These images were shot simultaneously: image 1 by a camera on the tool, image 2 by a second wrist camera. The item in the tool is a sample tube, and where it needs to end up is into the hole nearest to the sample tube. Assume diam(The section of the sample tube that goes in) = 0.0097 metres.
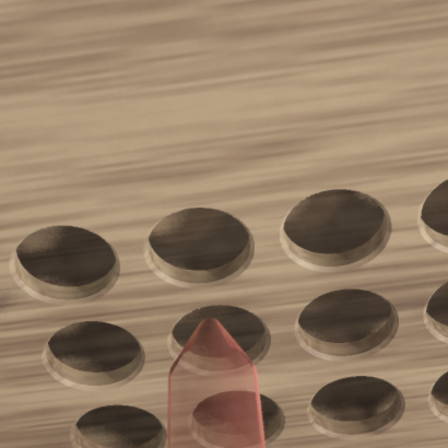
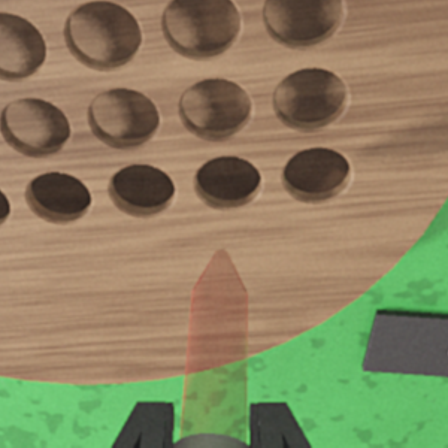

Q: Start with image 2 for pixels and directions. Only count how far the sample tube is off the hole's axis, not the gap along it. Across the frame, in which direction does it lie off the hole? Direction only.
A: left

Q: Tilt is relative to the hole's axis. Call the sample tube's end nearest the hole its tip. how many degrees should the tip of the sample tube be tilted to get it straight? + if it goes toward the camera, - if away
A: -8°

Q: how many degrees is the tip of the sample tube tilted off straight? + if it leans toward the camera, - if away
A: +8°

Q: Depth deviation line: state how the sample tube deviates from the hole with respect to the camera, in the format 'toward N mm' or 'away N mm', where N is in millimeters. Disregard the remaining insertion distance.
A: away 3.3 mm

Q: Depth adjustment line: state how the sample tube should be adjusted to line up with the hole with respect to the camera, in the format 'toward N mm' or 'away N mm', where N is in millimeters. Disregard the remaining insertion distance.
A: toward 3.3 mm

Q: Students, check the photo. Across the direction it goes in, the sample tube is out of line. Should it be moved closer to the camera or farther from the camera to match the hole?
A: Closer
